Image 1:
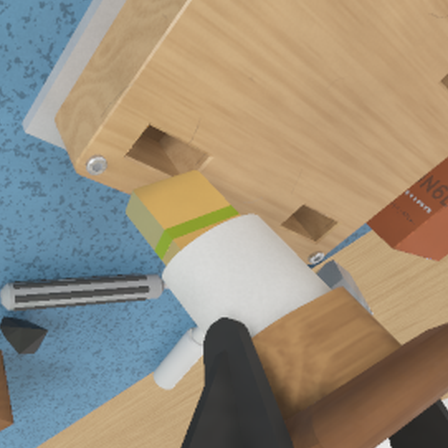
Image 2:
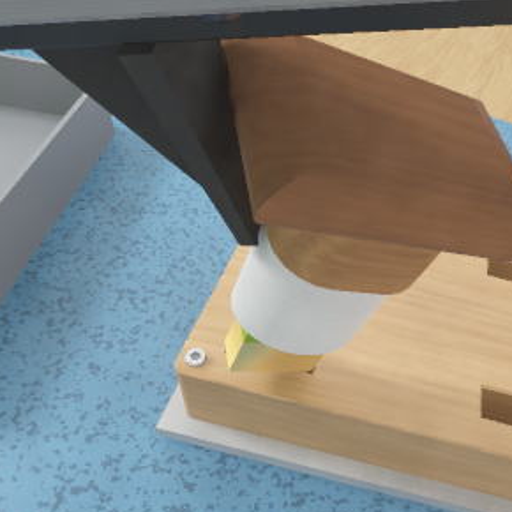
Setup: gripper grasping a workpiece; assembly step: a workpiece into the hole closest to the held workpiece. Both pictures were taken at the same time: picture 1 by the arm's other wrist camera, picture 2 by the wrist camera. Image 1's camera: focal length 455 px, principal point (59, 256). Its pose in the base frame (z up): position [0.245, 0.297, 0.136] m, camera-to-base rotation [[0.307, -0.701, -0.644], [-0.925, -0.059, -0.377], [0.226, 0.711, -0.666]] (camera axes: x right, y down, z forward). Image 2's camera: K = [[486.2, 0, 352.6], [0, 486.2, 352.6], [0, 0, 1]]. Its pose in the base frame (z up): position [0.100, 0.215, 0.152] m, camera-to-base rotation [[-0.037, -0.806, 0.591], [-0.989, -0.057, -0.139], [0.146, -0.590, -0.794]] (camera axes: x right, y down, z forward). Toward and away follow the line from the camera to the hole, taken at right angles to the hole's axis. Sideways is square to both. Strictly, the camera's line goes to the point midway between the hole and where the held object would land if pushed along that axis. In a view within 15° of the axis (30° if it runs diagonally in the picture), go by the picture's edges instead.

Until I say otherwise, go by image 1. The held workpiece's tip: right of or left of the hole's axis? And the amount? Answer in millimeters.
Left, 7 mm
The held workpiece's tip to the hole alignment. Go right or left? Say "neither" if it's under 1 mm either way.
Right
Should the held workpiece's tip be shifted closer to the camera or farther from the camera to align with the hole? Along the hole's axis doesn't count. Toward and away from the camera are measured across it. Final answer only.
Closer
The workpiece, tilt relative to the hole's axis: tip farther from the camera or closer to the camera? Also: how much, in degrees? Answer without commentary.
Closer, 16.2°
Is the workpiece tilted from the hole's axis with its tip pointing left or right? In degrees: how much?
Left, 7.5°
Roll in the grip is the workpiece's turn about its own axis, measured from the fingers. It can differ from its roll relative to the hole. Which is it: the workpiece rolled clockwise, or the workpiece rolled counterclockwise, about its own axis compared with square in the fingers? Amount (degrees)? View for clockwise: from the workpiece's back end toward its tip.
Counterclockwise, 18.5°
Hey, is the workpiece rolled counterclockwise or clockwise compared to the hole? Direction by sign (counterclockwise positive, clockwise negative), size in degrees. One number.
27.5
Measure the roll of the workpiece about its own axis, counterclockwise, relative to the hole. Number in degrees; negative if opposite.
27.5
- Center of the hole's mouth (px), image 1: (170, 157)
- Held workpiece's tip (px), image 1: (160, 189)
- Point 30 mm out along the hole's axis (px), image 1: (216, 224)
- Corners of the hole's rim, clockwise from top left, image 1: (150, 126), (211, 157), (187, 184), (126, 157)
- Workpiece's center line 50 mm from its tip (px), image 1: (278, 326)
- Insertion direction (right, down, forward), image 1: [-0.23, -0.71, 0.67]
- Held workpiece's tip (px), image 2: (267, 357)
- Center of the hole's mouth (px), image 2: (275, 347)
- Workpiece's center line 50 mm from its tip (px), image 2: (341, 240)
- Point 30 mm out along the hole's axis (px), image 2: (277, 277)
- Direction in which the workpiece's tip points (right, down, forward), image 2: [-0.44, 0.49, 0.75]
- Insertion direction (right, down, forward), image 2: [-0.15, 0.59, 0.79]
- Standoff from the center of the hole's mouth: 6 mm
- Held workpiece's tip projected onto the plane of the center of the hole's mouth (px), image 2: (267, 369)
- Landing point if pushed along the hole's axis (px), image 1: (153, 178)
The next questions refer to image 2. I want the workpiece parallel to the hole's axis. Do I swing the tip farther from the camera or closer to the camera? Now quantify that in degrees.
Closer, 4.7°
